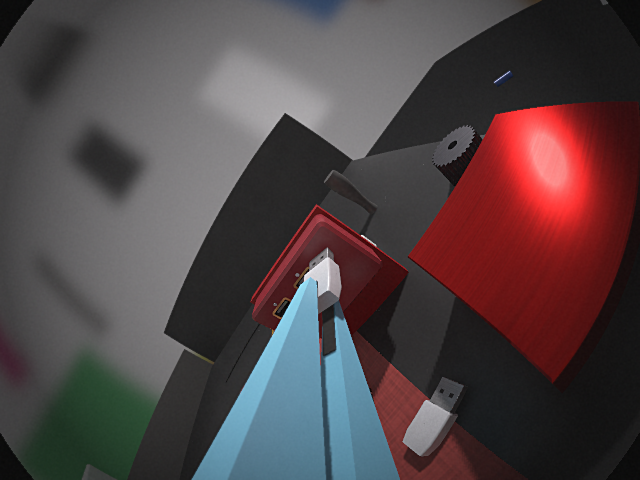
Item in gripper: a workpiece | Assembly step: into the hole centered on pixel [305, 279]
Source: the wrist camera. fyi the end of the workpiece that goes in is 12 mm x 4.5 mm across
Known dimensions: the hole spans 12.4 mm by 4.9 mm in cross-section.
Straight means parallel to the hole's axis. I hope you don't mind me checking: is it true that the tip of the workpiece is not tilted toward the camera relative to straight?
No
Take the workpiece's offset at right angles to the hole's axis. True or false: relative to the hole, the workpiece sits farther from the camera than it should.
False
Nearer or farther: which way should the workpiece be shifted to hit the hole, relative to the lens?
Farther
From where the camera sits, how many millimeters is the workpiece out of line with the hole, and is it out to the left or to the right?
9.3 mm, to the right
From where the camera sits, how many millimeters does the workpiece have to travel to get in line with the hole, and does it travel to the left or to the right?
9.3 mm, to the left
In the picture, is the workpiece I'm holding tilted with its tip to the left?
No
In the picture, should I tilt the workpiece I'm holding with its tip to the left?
Yes
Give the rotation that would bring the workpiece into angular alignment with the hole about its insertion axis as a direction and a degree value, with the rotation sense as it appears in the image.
anticlockwise 10 deg
